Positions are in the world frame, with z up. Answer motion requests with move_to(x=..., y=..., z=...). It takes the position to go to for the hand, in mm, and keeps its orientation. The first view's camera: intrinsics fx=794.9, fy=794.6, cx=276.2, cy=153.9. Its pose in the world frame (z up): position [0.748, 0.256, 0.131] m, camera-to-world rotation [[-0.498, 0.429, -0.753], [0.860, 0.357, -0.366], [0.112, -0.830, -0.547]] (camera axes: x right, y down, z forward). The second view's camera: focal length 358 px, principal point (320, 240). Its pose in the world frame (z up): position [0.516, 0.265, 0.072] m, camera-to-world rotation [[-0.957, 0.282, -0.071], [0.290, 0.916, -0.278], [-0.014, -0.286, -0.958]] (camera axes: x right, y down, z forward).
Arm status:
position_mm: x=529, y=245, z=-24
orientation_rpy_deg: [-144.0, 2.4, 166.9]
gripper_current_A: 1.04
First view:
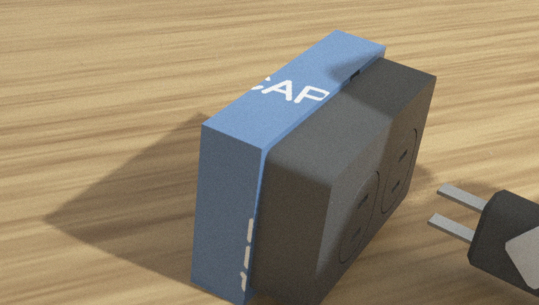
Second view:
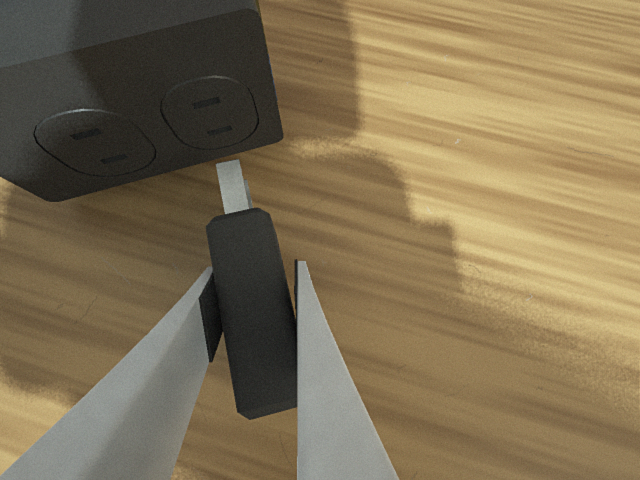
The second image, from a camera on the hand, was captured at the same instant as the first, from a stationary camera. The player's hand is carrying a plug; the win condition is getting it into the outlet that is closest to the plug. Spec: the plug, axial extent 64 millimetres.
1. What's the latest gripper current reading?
1.04 A
